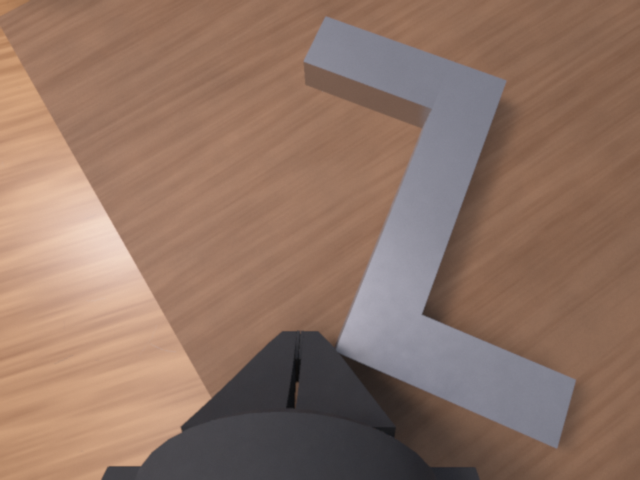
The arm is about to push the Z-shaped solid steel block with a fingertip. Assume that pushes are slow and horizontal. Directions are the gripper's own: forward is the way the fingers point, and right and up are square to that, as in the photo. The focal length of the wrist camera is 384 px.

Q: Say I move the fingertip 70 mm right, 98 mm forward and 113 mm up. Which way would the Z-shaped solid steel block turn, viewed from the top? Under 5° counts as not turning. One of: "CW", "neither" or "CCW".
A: CW

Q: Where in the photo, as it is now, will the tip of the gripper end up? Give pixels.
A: (441, 36)

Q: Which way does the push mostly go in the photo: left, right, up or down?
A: up

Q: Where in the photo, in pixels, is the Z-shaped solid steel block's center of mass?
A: (421, 211)

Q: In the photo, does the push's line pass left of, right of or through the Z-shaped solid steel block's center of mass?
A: Left of it
